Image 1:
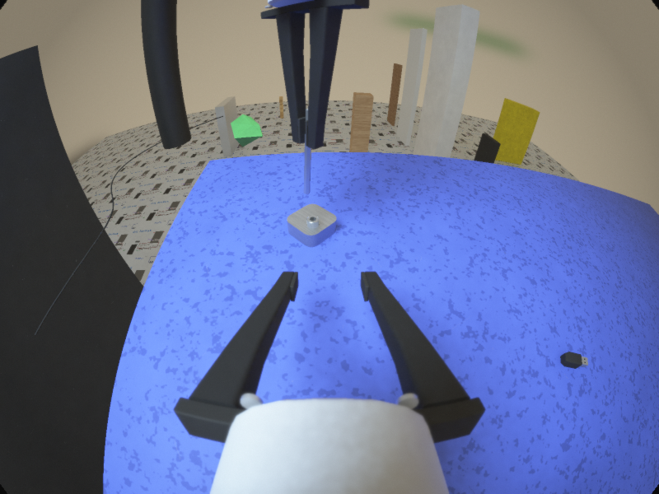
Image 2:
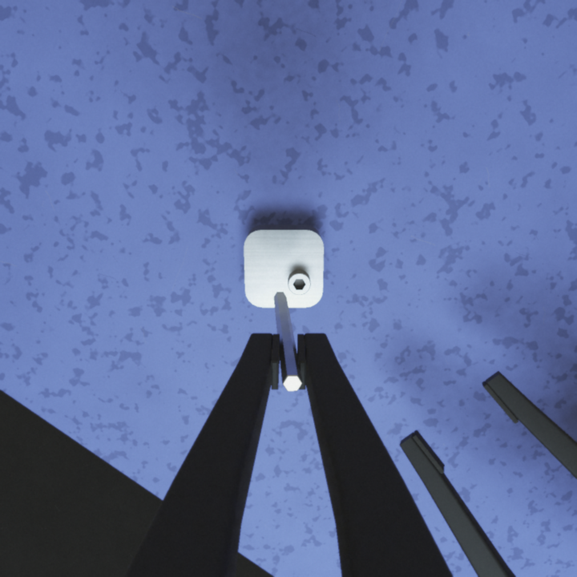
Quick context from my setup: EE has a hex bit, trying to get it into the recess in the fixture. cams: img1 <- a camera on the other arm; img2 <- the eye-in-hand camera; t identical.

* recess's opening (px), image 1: (312, 218)
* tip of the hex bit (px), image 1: (306, 192)
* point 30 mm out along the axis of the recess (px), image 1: (312, 191)
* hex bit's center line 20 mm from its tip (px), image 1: (307, 173)
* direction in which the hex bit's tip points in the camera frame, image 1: [-0.08, 0.67, 0.74]
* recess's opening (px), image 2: (299, 284)
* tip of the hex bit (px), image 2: (280, 296)
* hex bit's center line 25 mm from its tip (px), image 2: (283, 317)
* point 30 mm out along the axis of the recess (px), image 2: (300, 305)
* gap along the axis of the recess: 23.4 mm
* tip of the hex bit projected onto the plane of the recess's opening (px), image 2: (280, 281)
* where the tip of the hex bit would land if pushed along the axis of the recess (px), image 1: (307, 214)
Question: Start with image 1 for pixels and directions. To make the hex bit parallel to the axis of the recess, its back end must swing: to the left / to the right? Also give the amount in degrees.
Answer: left, 3 deg
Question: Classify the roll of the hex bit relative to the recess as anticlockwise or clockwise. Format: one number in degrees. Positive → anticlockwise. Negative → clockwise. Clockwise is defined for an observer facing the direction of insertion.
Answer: 0
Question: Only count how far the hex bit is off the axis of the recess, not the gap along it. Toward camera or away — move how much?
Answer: 7.6 mm toward the camera.
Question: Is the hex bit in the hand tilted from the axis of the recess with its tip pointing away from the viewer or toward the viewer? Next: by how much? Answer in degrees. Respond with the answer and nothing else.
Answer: away, 2 deg
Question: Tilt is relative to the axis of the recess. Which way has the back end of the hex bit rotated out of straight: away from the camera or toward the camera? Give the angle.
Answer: Toward the camera, 2°
